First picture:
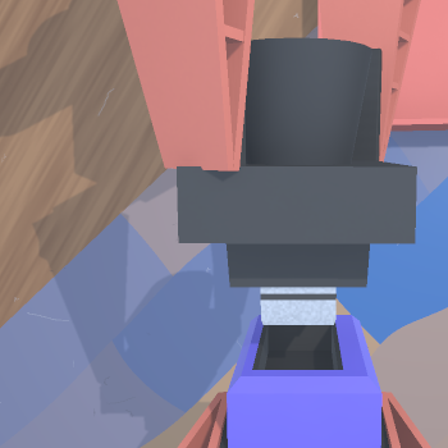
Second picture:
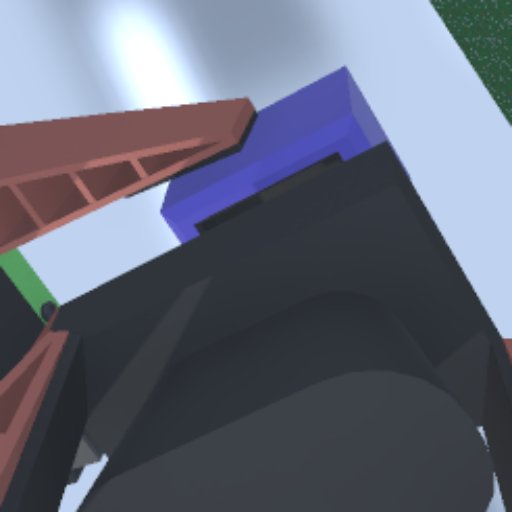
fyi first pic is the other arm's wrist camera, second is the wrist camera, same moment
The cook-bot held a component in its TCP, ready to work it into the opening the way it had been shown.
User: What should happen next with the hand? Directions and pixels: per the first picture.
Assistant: It's lined up and straight, so guide it straight in.
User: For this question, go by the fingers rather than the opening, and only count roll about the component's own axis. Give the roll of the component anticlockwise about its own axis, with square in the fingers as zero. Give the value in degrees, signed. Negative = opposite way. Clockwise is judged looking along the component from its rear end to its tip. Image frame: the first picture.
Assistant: 30
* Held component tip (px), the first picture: (299, 305)
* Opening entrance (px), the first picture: (299, 341)
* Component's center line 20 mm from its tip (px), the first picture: (299, 210)
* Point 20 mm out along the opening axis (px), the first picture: (298, 248)
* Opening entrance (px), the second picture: (288, 226)
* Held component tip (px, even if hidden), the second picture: (287, 253)
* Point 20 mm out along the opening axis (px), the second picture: (286, 298)
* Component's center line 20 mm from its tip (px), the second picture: (284, 334)
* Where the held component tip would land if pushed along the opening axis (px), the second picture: (288, 227)
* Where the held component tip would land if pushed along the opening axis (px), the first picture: (299, 341)
